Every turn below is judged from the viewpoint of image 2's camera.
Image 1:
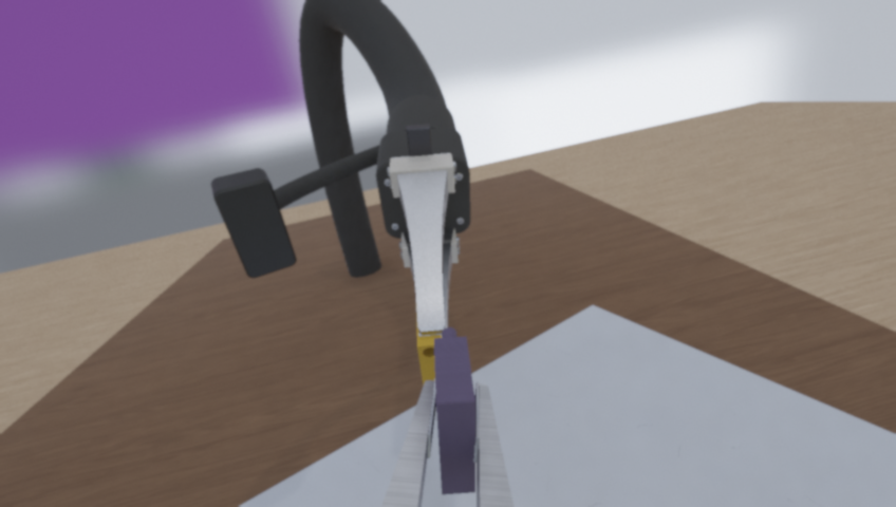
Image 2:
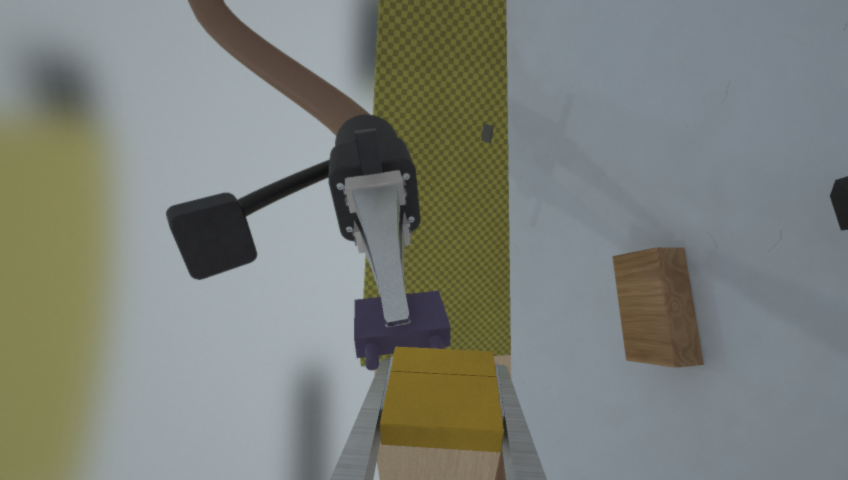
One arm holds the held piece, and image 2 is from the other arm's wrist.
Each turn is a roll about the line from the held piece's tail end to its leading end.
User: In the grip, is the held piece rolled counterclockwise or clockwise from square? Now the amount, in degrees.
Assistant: clockwise, 4 degrees

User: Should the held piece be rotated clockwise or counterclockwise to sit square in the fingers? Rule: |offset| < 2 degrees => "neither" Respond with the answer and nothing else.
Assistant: counterclockwise
